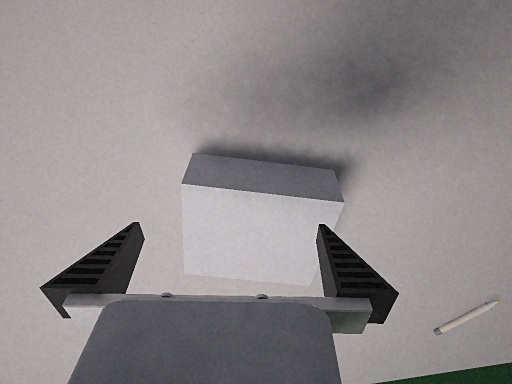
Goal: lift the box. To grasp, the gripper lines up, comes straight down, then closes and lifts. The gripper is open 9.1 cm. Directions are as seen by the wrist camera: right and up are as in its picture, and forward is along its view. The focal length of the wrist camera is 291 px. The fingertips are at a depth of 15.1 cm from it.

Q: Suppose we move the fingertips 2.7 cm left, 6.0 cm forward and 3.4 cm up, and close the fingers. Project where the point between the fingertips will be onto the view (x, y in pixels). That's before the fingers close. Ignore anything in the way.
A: [200, 174]

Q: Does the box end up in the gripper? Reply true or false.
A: false
